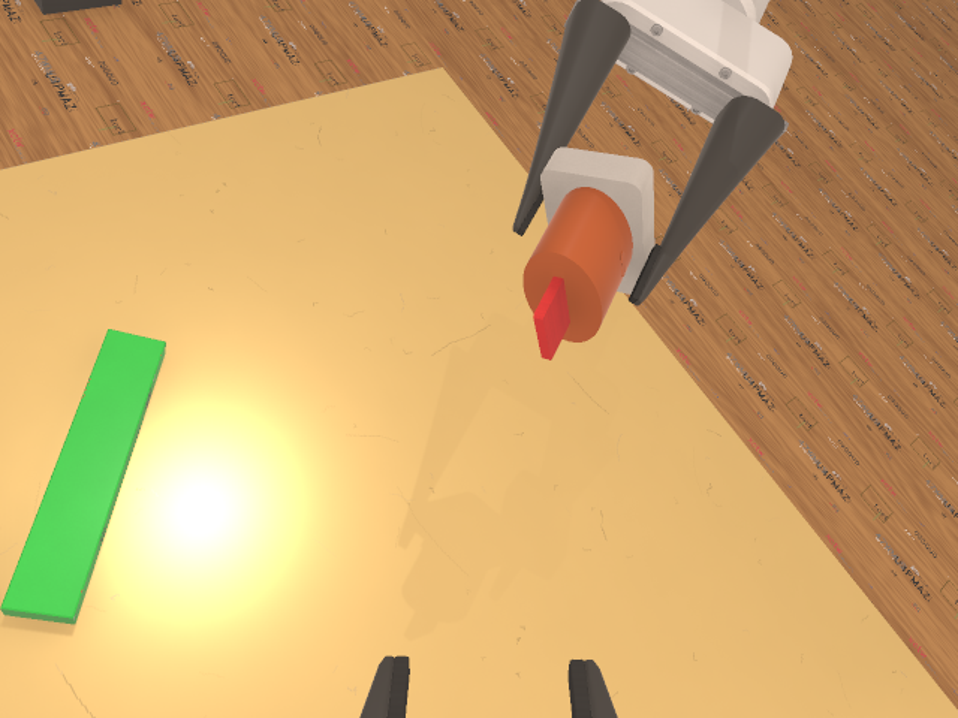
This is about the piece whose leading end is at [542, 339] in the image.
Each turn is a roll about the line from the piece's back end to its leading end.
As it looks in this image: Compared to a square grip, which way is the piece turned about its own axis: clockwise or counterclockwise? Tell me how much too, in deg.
30° counterclockwise
